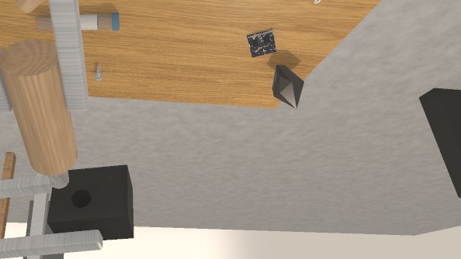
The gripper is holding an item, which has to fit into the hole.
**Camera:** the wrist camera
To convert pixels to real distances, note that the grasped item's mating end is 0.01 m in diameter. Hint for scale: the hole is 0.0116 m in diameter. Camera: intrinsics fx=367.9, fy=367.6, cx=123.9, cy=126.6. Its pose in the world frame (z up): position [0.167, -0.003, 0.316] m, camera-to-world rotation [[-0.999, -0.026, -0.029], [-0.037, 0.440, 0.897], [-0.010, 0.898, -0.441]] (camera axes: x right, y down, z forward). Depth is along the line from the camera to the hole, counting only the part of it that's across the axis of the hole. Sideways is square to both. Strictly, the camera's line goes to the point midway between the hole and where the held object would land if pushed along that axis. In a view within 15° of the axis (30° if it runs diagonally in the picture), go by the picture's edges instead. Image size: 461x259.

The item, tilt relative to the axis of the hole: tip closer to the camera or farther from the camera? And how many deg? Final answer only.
Farther, 4°
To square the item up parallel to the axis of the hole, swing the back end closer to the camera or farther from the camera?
Farther
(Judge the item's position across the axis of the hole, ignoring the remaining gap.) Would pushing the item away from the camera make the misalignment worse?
Yes
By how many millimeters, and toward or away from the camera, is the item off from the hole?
3.2 mm away from the camera.
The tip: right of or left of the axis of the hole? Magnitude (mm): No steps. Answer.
Left, 6.4 mm
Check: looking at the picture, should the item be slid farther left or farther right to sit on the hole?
Farther right
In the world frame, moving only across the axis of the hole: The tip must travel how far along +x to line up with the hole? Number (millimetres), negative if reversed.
-7.0
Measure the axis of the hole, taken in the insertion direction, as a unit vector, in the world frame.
[-0.18, 0.94, 0.28]
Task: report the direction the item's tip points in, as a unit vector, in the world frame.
[-0.04, 0.96, 0.27]
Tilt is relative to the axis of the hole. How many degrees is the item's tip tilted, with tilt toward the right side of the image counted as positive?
-7°
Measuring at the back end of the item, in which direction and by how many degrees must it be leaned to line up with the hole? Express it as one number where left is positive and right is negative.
+7°
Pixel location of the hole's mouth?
x=81, y=198
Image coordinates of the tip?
x=59, y=181
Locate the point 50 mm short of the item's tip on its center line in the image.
x=43, y=113
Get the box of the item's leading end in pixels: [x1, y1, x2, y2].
[50, 173, 69, 188]
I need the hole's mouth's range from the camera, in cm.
20.7 cm
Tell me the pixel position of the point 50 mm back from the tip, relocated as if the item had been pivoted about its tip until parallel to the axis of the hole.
x=27, y=112
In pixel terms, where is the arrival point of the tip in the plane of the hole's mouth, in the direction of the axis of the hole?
x=68, y=199
